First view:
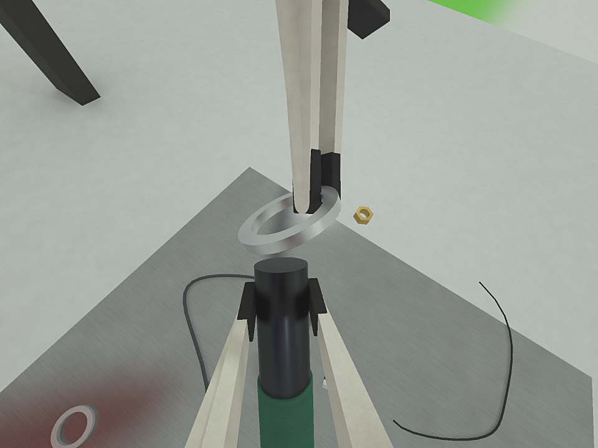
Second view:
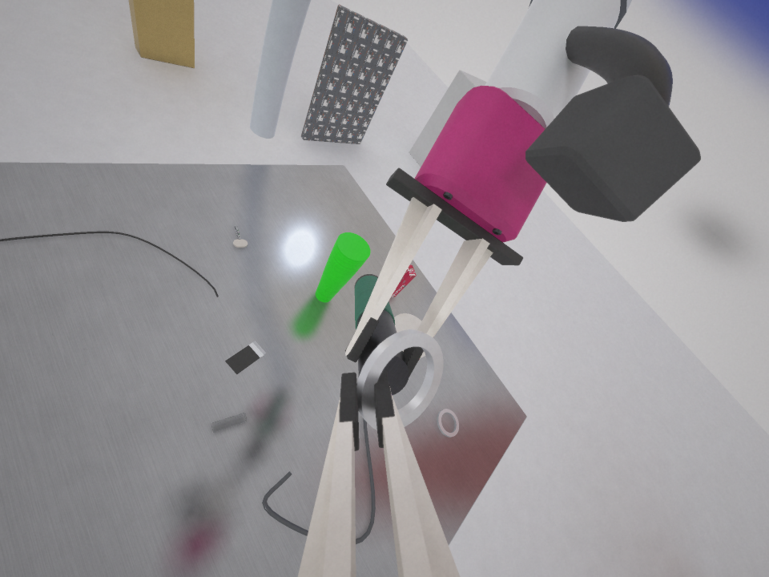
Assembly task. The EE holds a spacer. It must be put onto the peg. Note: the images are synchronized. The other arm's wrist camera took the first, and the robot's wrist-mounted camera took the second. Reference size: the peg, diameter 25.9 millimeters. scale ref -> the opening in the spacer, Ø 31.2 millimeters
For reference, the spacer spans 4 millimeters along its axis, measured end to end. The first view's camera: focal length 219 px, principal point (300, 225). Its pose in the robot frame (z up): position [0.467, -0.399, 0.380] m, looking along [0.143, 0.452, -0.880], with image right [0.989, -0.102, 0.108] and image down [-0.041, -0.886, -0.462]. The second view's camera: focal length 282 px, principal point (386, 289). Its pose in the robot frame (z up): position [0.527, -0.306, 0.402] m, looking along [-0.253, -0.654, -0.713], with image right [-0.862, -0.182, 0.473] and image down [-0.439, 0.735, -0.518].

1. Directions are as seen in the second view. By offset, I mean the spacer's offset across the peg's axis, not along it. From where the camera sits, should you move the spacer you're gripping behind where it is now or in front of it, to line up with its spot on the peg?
Behind
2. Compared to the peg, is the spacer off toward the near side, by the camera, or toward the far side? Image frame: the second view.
Toward the near side, 14 mm.
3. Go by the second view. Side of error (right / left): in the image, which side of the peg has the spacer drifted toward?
Right
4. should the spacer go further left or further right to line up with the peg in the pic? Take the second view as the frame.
further left
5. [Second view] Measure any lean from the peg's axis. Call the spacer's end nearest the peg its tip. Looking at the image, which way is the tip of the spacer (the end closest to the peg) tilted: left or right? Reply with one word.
left
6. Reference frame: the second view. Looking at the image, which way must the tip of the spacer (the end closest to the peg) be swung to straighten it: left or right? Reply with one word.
right
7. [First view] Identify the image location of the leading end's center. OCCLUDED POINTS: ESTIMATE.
(290, 220)
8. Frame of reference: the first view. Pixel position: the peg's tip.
(281, 264)
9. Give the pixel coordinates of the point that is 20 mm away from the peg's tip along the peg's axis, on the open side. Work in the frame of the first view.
(279, 222)
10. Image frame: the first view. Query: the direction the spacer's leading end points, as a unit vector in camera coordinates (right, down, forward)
[0.38, 0.82, 0.43]
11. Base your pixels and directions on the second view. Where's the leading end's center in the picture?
(399, 377)
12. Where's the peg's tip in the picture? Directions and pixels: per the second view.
(384, 376)
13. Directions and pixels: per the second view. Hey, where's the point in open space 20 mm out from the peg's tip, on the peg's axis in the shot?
(388, 404)
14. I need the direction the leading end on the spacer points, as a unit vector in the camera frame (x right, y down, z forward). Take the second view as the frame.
[-0.59, -0.22, 0.78]
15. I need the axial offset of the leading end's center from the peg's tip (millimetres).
22
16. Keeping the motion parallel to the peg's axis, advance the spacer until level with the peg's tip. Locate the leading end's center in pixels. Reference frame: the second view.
(392, 349)
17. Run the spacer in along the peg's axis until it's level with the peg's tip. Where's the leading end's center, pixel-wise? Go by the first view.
(292, 273)
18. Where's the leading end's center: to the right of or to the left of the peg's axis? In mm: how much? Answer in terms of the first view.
5 mm right
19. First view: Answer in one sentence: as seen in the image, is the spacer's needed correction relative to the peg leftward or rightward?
Its needed correction is leftward.
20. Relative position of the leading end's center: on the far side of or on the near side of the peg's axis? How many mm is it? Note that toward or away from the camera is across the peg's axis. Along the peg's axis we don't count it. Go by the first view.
15 mm to the near side
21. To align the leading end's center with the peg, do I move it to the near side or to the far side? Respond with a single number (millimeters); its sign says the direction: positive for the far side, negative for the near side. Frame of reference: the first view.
15
